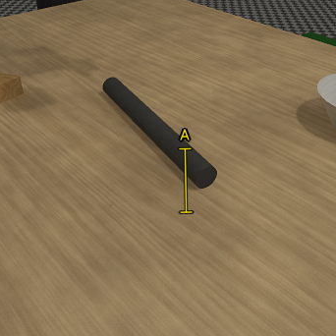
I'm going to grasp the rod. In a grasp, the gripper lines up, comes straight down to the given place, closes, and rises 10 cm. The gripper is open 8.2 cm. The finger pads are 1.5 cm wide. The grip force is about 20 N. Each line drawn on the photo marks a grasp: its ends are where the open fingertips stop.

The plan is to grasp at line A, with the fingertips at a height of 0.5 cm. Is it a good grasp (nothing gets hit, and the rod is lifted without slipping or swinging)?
No
